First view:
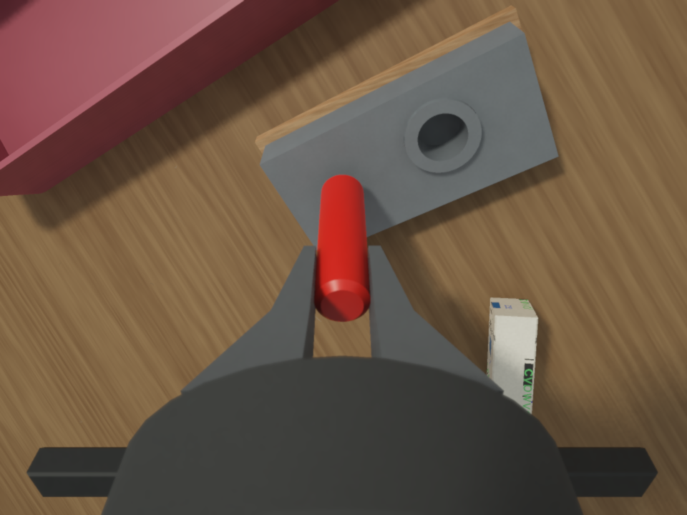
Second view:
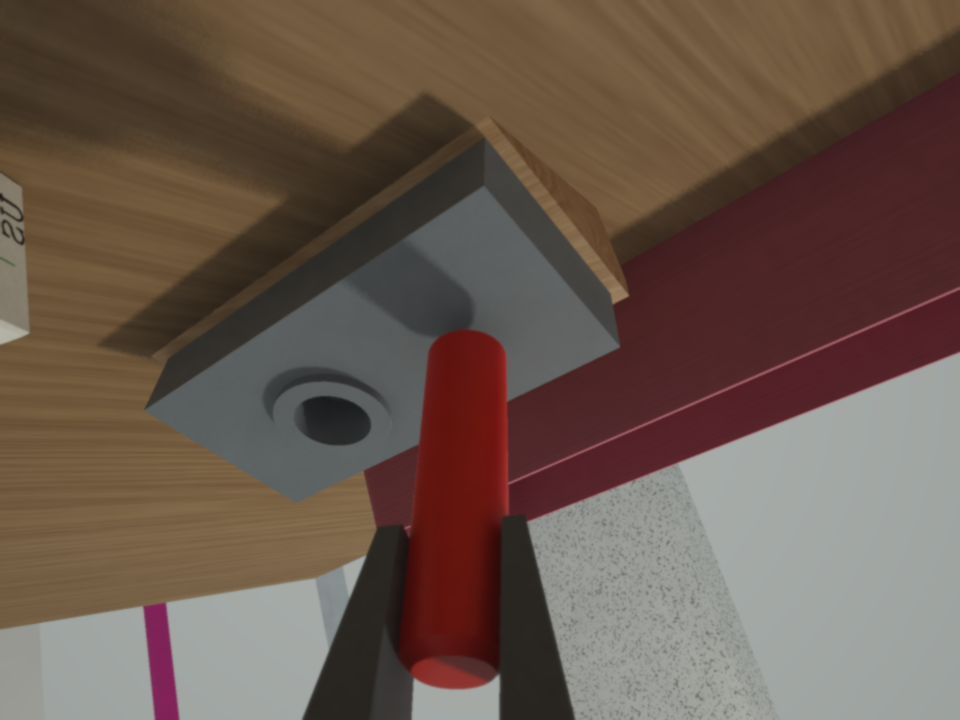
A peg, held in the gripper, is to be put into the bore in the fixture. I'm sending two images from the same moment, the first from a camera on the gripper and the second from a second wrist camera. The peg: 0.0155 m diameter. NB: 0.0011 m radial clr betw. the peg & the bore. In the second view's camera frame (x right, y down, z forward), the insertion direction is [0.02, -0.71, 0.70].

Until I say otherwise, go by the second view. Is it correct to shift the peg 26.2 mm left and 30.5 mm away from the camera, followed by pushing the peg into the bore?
Yes. It's already straight, so go ahead.
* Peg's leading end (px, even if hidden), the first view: [342, 191]
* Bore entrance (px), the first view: [442, 137]
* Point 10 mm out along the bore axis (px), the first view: [447, 149]
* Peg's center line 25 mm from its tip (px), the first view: [342, 228]
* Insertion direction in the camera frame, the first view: [0.00, -0.60, 0.80]
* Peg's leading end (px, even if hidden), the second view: [467, 351]
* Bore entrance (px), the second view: [332, 421]
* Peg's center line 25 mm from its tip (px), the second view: [463, 451]
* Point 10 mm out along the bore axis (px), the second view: [324, 457]
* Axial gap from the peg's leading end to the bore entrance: 2.6 mm
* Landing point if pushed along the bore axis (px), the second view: [467, 342]
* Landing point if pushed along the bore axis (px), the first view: [342, 187]

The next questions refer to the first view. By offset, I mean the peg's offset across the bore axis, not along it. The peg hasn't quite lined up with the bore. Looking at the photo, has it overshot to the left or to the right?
It has overshot to the left.

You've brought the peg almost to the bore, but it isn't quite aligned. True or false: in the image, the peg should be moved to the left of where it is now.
False

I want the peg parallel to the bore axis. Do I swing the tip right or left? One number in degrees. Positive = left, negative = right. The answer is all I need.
0.2
